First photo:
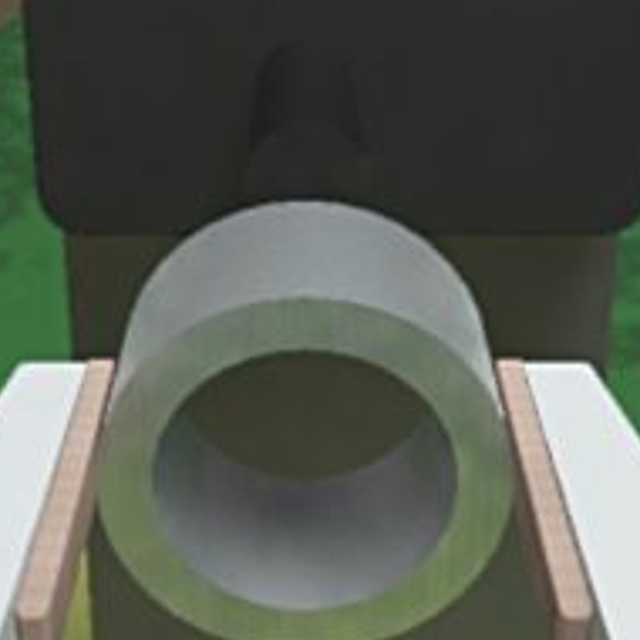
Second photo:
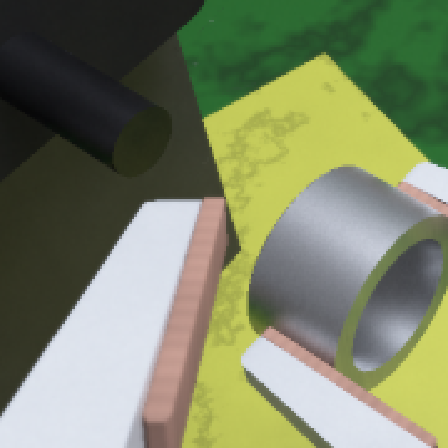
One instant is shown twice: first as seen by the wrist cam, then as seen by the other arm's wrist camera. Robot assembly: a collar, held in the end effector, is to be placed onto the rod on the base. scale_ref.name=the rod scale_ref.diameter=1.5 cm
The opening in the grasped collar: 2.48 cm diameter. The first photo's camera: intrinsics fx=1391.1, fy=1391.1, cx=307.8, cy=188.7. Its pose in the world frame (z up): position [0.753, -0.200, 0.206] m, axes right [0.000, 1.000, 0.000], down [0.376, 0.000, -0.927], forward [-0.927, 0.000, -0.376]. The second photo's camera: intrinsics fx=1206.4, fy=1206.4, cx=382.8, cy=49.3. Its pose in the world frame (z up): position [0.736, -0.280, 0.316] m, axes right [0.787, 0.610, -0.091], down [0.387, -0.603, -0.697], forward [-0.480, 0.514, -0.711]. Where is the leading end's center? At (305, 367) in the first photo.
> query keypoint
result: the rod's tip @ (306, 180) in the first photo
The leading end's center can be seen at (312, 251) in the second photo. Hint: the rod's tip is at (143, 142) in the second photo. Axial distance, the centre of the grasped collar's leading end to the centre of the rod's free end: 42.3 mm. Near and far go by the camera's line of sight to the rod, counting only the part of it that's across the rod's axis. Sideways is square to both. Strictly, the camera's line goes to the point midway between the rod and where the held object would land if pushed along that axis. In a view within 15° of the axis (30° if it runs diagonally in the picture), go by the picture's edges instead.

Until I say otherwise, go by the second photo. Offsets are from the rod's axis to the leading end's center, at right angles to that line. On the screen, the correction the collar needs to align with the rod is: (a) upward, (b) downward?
(a) upward
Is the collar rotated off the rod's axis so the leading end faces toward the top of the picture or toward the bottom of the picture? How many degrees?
0 deg
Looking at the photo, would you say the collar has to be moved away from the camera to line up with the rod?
No
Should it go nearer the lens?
Yes
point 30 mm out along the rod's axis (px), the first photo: (306, 290)
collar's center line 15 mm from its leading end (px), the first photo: (304, 455)
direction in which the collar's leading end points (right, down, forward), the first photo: [0.00, -0.38, 0.93]
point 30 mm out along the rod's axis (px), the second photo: (259, 213)
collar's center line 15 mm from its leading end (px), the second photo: (379, 293)
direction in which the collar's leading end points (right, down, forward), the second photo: [-0.79, -0.39, 0.48]
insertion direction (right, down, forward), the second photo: [-0.79, -0.39, 0.48]
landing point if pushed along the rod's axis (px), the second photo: (145, 148)
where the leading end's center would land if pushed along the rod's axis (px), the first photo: (305, 195)
